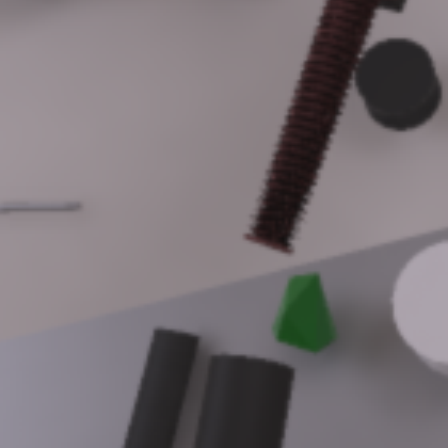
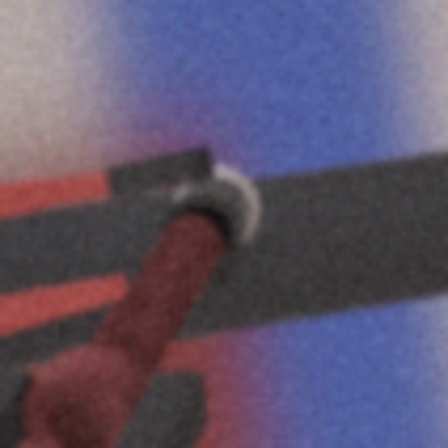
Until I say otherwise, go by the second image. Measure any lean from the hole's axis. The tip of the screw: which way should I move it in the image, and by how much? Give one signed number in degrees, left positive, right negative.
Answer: 8.9°
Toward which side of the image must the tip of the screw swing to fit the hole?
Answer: Left
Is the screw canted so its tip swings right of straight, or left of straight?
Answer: Right
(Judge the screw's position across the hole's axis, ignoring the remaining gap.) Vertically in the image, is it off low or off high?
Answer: High
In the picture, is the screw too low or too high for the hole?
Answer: It's too high in the picture.
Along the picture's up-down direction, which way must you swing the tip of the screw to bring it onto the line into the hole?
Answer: Downward
